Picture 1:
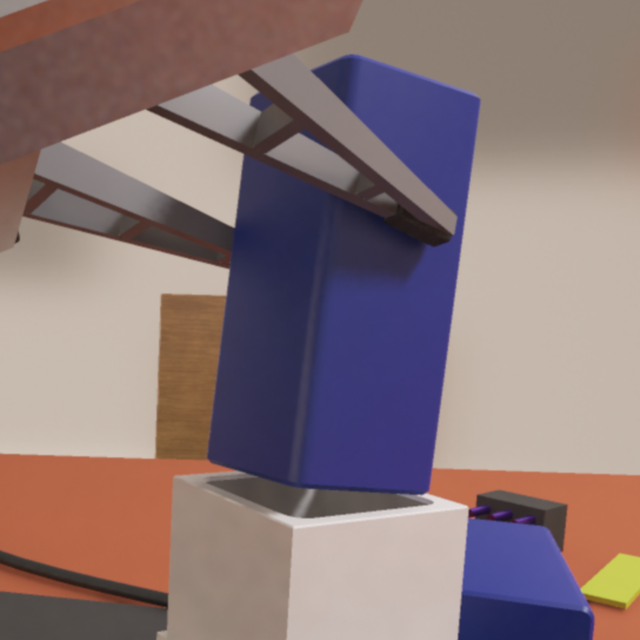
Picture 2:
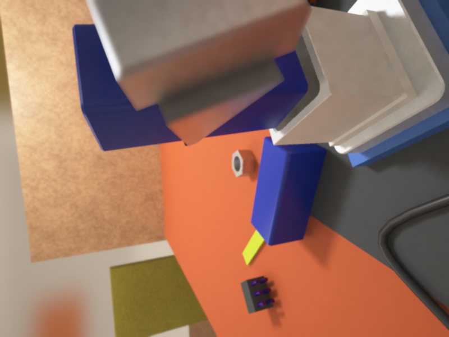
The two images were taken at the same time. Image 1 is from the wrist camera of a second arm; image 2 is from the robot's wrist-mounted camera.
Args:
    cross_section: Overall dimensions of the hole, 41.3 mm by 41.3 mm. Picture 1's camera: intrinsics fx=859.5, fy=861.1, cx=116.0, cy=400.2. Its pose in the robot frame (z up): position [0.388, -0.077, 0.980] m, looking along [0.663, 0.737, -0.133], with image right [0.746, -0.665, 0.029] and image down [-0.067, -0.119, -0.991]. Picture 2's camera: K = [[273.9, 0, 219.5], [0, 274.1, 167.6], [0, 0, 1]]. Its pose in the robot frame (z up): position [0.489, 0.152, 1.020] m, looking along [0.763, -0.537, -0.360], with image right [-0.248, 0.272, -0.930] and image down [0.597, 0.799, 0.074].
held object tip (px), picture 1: (312, 478)
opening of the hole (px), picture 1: (312, 490)
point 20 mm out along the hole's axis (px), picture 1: (317, 410)
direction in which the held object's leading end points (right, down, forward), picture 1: [-0.12, 0.99, 0.04]
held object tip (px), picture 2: (279, 78)
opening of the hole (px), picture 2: (284, 81)
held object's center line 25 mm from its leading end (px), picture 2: (235, 82)
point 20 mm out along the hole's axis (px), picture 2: (251, 80)
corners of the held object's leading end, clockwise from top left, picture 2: (284, 20), (309, 88), (275, 127), (257, 71)
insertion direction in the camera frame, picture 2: [0.93, -0.07, 0.36]
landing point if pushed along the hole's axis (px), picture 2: (284, 78)
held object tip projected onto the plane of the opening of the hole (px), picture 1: (312, 491)
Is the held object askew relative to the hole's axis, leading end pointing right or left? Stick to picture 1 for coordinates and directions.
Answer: left
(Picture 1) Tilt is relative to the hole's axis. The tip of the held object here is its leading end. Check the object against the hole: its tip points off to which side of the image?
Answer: Left
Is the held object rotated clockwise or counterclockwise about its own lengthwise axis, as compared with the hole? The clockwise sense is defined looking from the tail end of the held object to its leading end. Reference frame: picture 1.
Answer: clockwise
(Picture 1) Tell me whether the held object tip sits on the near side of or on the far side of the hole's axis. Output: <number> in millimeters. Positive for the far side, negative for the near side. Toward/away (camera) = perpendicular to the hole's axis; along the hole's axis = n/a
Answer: -1
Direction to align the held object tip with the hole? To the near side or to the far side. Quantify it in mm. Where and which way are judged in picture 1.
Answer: 1 mm to the far side
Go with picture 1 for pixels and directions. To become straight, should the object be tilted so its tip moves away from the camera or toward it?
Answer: It should be tilted so its tip moves away from the camera.
